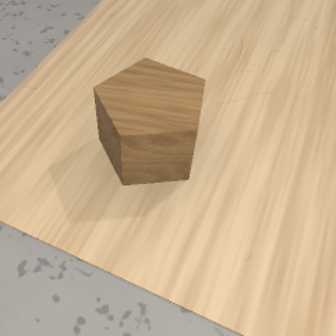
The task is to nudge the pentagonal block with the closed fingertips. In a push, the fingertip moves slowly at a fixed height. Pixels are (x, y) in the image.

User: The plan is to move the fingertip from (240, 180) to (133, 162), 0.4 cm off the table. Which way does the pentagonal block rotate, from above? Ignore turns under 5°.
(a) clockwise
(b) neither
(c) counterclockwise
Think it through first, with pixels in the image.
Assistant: In the image, it goes mostly left.
The center of mass is at (151, 123). Projected to the push's height, it's at (150, 142).
The push's line passes below the center of mass.
Pushing left, below the center of mass, turns it clockwise.
Answer: a
